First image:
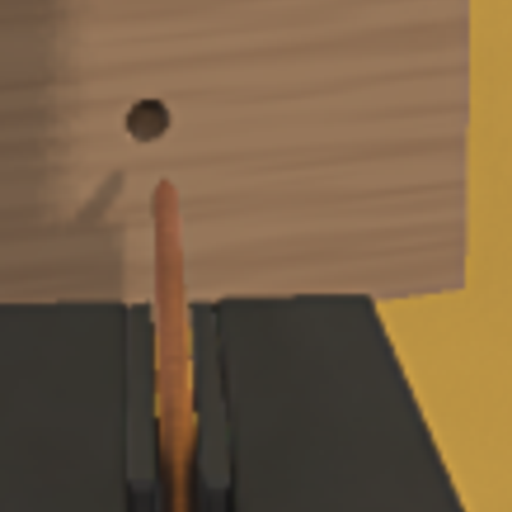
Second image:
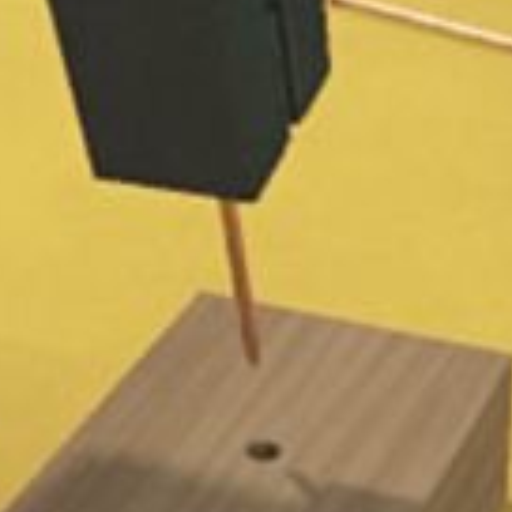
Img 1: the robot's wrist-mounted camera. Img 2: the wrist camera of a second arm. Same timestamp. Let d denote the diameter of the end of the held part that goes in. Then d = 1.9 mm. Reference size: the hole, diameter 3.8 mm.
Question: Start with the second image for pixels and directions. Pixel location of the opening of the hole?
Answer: (263, 450)
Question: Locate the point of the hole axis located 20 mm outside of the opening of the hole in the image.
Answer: (260, 290)
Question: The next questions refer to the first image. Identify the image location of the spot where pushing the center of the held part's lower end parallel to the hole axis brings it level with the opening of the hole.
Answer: (130, 122)
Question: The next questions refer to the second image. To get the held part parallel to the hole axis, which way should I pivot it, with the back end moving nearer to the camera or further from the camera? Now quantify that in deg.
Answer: further, 12.4 deg
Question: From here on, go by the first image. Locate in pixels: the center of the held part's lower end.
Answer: (165, 178)
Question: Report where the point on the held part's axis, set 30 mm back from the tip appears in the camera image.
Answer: (175, 412)
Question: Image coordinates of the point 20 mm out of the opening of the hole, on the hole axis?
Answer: (218, 229)
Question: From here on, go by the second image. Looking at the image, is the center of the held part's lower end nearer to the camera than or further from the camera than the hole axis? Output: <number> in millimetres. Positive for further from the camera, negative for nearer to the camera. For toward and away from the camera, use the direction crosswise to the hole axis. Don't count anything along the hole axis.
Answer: -1
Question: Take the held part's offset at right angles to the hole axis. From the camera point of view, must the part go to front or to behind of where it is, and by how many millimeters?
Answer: To behind, 1 mm
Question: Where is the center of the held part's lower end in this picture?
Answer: (255, 369)
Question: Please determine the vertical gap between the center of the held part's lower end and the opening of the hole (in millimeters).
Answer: 11 mm
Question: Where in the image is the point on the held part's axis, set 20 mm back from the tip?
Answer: (231, 226)
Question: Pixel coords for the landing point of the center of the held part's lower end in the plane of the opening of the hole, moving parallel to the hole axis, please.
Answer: (257, 457)
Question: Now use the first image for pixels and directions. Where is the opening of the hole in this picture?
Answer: (148, 121)
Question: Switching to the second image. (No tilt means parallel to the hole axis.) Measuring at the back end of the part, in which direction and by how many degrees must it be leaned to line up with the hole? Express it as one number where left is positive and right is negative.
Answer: -5.9°
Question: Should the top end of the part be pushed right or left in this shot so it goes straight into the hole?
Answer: Right.
